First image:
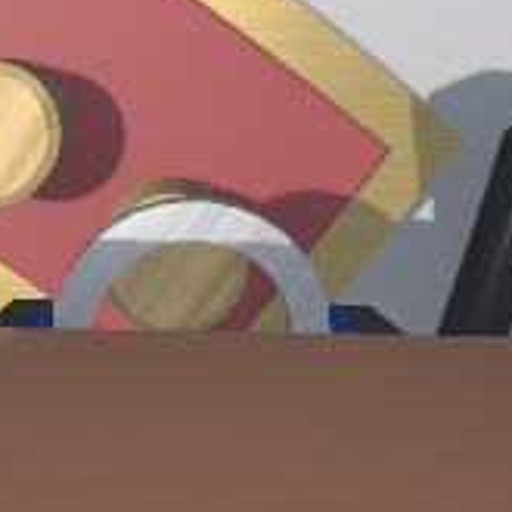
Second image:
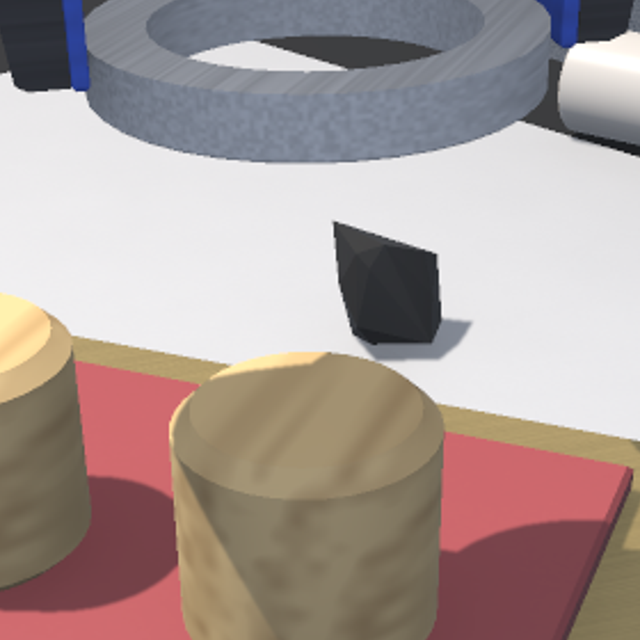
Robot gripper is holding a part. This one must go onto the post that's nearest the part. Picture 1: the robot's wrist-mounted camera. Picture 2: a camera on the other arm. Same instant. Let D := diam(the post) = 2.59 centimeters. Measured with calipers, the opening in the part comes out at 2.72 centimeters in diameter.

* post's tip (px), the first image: [174, 269]
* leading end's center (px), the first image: [190, 327]
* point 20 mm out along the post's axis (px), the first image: [179, 302]
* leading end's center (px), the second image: [316, 82]
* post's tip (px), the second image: [306, 405]
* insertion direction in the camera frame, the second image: [0.01, 0.84, 0.54]
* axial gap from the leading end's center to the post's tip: 30.7 mm
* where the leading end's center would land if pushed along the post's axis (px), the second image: [320, 406]
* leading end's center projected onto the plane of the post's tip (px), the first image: [181, 272]

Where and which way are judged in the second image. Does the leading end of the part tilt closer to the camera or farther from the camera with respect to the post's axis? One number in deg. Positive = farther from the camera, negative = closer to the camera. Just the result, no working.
0

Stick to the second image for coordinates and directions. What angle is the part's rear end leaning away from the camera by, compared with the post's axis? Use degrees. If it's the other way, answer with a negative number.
0

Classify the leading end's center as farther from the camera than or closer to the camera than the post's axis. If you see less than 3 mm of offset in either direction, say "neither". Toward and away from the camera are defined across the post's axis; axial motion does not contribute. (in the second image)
neither

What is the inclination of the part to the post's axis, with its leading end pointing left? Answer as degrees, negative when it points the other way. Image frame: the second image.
0

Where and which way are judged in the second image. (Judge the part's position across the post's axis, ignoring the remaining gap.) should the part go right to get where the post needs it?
no

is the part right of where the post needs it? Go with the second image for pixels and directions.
yes

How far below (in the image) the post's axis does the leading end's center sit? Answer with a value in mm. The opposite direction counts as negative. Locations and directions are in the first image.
0.5
